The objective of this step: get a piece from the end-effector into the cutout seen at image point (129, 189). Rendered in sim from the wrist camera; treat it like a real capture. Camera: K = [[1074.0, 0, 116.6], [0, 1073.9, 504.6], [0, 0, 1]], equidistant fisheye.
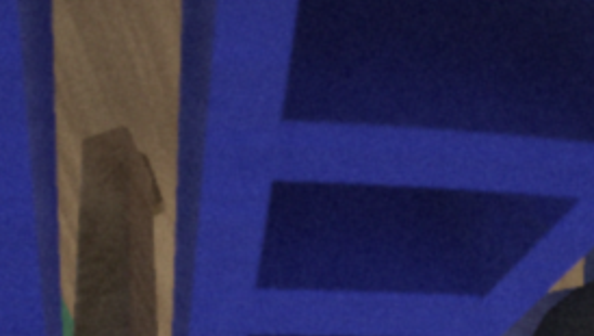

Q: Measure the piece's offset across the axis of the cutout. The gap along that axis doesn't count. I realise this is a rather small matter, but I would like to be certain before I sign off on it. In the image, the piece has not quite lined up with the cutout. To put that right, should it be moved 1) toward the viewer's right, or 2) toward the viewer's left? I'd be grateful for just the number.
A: 1
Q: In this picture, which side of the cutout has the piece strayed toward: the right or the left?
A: It has strayed toward the left.
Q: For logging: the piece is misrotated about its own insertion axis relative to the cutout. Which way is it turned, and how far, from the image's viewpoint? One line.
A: counterclockwise 4 degrees
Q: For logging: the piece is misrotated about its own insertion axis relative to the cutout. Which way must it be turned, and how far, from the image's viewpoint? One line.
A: clockwise 4 degrees
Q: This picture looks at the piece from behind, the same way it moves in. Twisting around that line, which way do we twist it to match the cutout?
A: Clockwise.
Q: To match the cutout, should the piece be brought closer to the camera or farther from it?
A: Farther
